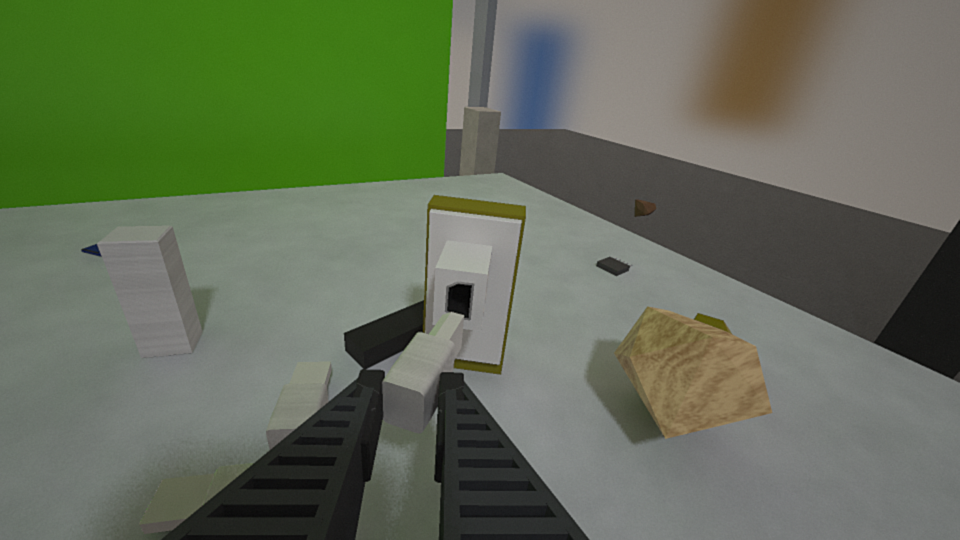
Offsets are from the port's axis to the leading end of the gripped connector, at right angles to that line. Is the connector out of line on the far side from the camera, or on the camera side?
On the far side from the camera, 6.0 mm.
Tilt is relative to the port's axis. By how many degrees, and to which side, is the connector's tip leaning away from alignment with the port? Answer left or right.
12 degrees, right
